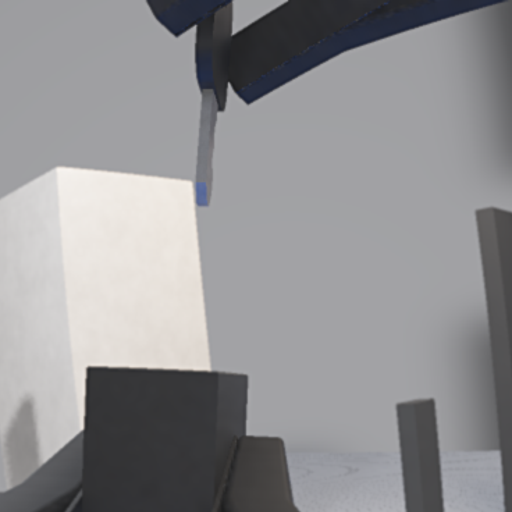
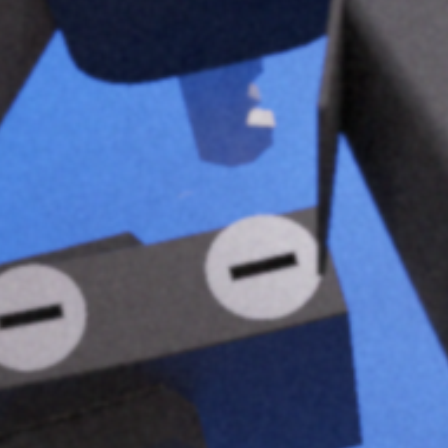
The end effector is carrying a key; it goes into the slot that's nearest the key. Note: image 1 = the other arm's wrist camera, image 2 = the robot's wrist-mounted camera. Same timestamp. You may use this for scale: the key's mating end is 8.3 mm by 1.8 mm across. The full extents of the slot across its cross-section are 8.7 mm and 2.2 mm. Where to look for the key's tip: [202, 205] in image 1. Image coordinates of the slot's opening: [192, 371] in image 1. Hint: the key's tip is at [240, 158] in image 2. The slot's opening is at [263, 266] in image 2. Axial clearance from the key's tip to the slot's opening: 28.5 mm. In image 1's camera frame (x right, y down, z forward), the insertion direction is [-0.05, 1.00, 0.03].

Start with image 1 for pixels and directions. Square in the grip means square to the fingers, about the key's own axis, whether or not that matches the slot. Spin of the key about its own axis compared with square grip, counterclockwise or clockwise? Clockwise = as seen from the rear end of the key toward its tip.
Counterclockwise
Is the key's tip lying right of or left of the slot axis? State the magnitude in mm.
Right, 0.1 mm
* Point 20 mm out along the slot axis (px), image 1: [199, 253]
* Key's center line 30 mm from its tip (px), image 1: [214, 46]
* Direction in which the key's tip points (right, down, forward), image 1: [-0.05, 1.00, 0.03]
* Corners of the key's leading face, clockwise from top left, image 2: [226, 153], [249, 148], [253, 162], [230, 168]
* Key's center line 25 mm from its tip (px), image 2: [211, 24]
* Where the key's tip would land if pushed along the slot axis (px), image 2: [264, 266]
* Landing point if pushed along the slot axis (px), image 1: [193, 371]
